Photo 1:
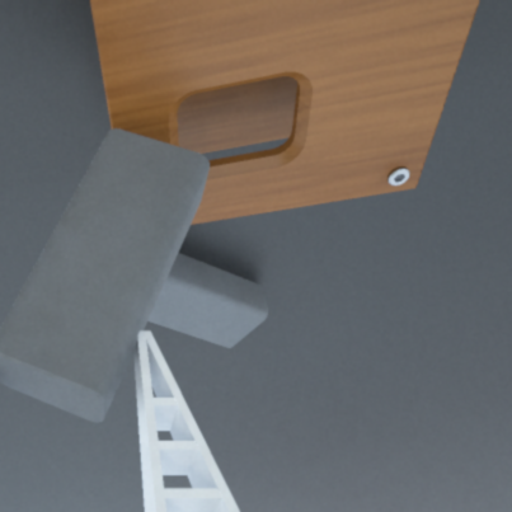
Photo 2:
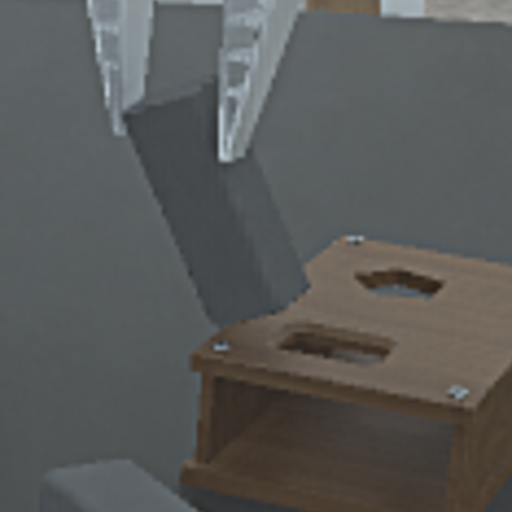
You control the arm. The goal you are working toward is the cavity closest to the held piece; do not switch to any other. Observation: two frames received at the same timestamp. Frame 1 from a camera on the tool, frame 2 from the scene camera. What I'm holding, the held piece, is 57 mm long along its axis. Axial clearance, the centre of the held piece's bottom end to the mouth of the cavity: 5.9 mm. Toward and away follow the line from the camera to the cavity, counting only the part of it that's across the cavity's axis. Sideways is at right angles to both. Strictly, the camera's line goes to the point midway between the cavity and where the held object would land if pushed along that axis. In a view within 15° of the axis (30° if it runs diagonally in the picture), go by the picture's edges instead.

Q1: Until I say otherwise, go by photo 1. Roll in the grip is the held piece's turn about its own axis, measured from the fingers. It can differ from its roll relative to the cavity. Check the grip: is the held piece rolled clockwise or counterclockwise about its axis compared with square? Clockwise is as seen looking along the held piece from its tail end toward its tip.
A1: Counterclockwise
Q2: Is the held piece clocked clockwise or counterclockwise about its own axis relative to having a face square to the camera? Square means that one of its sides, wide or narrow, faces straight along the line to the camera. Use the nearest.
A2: Counterclockwise
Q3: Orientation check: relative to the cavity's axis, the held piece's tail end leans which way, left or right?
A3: Left
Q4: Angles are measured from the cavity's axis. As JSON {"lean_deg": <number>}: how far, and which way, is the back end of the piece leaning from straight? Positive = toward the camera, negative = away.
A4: {"lean_deg": -3}
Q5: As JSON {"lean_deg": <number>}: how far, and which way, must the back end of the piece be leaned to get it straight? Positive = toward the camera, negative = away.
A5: {"lean_deg": 3}
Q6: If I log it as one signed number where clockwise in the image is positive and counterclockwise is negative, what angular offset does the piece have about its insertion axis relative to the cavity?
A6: 12°
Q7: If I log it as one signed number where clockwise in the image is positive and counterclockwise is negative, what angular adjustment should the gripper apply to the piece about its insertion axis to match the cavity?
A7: -12°
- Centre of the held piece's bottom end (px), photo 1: [155, 167]
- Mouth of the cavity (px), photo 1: [238, 131]
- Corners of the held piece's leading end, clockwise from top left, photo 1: [110, 126], [210, 156], [197, 206], [108, 177]
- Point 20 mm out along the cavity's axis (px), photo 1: [255, 189]
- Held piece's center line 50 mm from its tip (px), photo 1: [61, 357]
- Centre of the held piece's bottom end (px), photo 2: [261, 307]
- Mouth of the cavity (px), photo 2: [333, 342]
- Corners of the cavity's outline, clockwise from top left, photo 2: [270, 344], [296, 322], [395, 341], [371, 364]
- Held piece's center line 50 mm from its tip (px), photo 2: [181, 120]
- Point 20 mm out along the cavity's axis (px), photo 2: [340, 264]
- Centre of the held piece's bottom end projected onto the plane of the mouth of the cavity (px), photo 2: [259, 330]
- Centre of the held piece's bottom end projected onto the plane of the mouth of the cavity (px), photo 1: [153, 151]
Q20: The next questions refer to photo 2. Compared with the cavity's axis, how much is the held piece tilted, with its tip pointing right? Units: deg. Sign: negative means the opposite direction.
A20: 27
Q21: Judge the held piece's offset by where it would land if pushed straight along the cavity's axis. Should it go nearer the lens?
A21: Yes
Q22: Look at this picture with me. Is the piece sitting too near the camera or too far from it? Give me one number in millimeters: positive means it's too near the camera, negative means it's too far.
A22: -4.7 mm
